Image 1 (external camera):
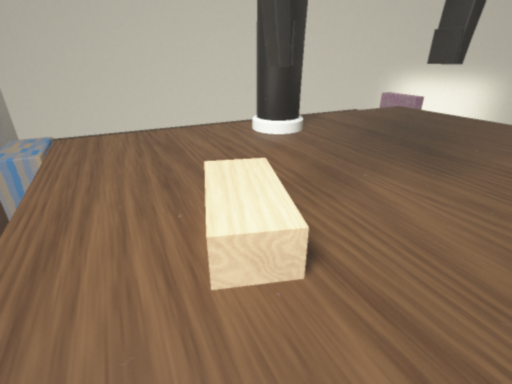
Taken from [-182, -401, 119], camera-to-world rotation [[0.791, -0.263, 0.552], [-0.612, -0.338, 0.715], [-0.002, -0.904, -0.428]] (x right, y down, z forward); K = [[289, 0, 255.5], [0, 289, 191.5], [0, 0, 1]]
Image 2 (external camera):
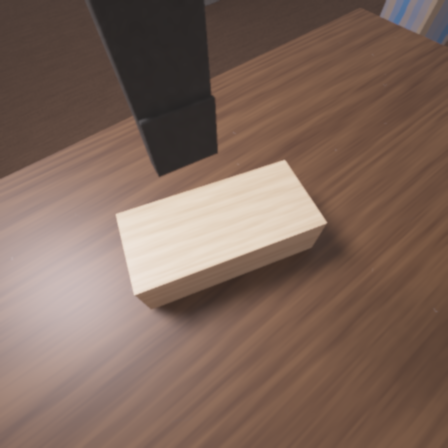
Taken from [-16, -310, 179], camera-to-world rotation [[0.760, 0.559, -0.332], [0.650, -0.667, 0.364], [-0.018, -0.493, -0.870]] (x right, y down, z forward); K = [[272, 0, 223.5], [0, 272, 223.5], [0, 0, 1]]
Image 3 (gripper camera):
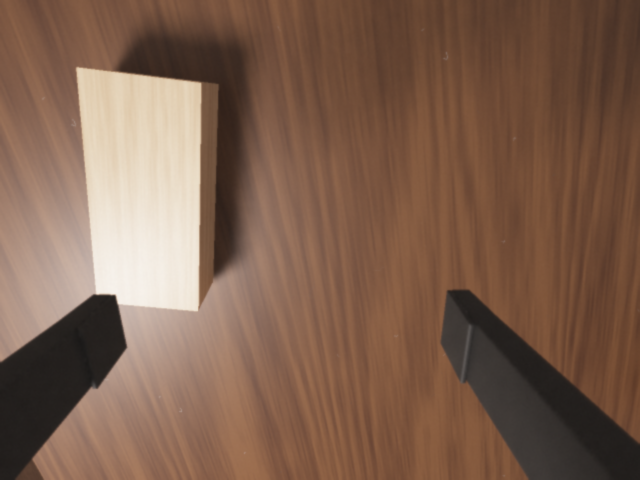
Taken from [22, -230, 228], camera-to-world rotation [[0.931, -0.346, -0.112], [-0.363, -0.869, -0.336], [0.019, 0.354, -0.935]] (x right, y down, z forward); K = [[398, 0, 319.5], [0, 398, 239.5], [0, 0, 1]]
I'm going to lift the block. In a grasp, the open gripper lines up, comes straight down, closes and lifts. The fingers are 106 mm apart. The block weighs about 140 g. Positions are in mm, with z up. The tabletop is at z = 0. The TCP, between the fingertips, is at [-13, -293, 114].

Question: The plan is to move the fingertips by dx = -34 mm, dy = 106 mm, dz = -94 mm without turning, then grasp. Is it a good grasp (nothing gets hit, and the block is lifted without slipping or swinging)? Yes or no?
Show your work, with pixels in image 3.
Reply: Open fingertips: [28, 55] and [255, 54]
Their height above the table: 20 mm
Way in: clear.
The fingers overlap it by 15 mm from their tips.
They meet a corner or a slope.
That's too steep for friction to hold.
Answer: No

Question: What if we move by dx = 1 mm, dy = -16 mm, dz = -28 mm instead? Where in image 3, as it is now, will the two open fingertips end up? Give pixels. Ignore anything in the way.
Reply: [175, 313] and [434, 310]

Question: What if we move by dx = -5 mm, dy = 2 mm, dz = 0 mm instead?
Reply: [105, 321] and [426, 317]
